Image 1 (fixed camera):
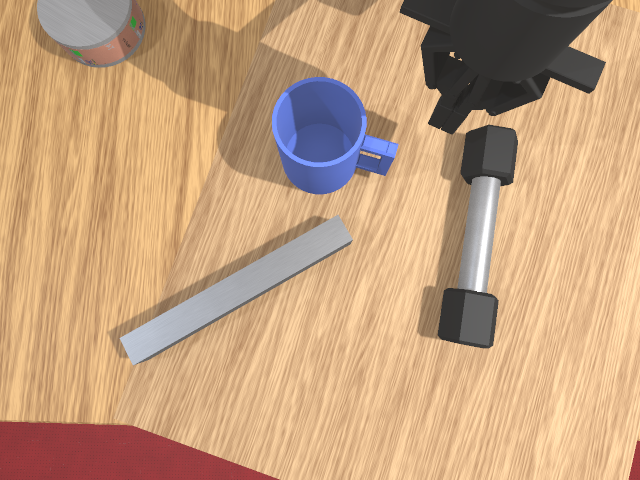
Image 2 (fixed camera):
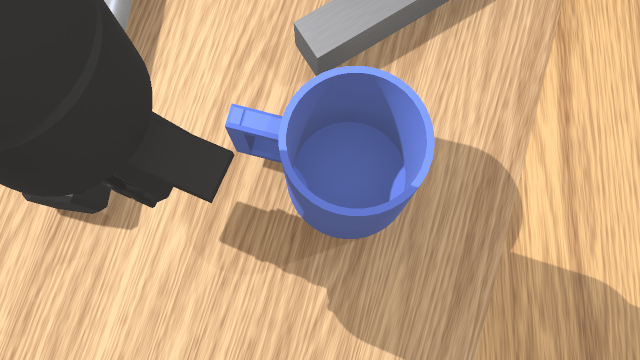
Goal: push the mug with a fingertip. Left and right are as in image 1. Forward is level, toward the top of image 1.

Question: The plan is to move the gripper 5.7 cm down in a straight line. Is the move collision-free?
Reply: Yes
